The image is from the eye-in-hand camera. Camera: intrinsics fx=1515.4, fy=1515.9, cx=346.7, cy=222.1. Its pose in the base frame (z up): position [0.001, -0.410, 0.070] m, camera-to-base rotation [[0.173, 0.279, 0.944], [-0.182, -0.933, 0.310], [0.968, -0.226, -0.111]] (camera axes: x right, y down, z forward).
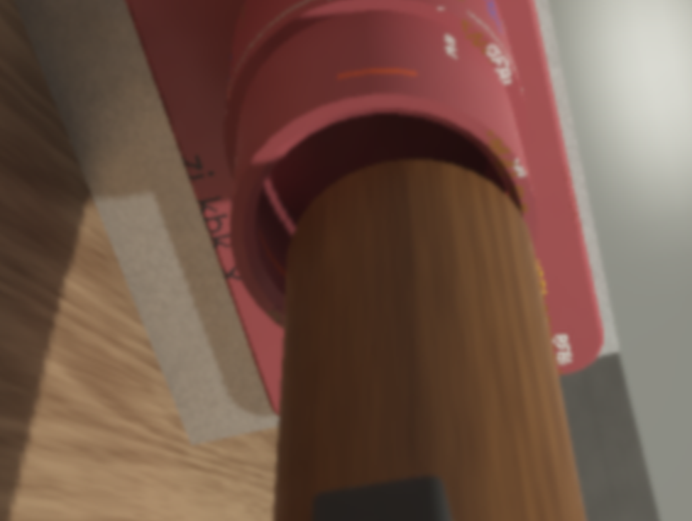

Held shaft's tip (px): (410, 266)
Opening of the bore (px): (383, 233)
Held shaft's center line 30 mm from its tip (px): (420, 419)
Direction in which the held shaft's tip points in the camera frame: [0.00, -0.53, 0.85]
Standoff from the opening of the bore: 3.4 mm
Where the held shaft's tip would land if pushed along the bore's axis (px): (409, 252)
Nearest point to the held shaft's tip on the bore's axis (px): (384, 247)

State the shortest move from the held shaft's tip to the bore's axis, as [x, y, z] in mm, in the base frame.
[-2.7, 2.4, -2.5]

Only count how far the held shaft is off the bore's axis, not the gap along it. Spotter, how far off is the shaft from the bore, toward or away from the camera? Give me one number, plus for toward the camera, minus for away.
-3.1 mm

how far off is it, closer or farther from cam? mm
farther, 3.1 mm

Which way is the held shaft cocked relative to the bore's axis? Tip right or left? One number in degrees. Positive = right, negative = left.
1

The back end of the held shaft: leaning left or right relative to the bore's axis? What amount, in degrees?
Left, 1°

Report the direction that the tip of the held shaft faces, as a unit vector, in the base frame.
[0.65, 0.76, 0.03]

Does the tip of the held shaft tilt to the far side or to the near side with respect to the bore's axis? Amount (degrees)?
Near side, 2°

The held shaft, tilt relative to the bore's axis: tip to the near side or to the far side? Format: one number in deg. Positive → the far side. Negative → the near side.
-2

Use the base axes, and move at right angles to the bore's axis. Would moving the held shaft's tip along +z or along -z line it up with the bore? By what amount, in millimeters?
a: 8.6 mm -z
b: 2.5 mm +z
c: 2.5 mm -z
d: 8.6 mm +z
c
